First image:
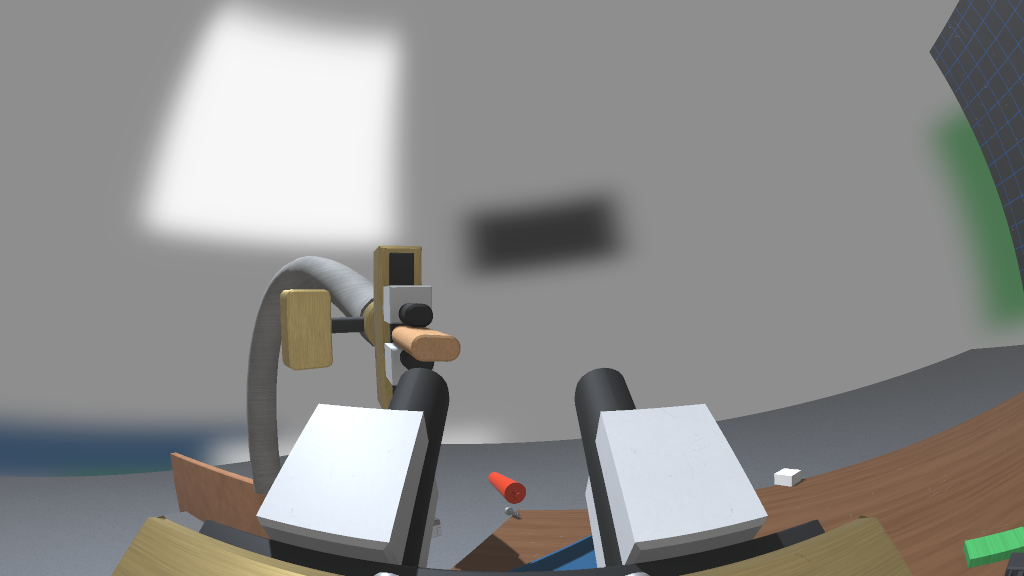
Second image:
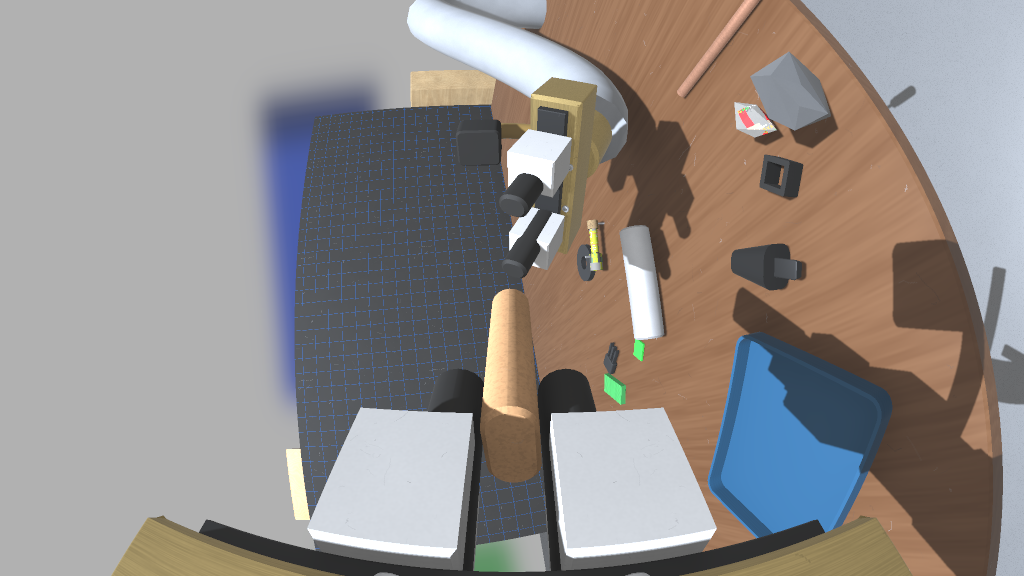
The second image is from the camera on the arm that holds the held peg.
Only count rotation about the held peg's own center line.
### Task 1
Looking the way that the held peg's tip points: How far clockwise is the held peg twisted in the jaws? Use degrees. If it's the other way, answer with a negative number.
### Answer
-5
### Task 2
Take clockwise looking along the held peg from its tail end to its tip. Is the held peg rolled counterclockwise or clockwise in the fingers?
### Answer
Counterclockwise
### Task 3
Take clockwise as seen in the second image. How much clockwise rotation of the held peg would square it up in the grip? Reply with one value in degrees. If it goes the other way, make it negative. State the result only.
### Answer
5
